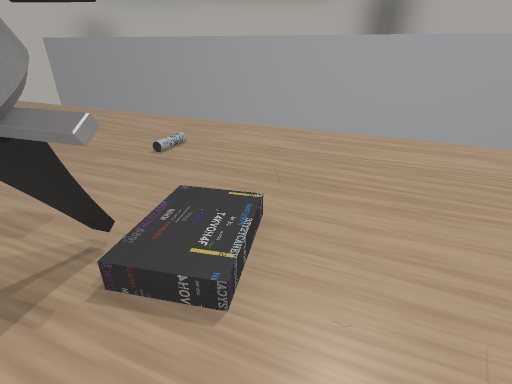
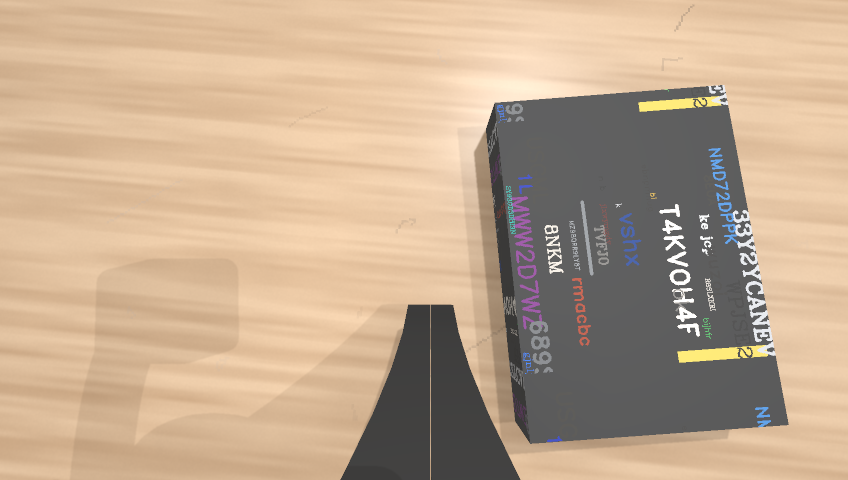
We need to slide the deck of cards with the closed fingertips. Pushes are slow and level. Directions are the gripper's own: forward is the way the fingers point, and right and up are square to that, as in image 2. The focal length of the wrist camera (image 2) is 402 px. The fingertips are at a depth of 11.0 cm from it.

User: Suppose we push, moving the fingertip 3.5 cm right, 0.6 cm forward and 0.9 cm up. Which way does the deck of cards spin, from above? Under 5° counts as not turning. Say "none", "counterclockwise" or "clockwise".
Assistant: none

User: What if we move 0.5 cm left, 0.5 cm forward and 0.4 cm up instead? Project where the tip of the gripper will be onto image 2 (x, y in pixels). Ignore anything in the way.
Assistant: (414, 292)

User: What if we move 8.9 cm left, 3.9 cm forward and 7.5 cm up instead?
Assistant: (119, 12)

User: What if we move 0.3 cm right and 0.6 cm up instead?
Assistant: (441, 295)

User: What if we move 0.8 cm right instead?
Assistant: (460, 313)

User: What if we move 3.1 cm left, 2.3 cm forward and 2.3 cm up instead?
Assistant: (326, 205)
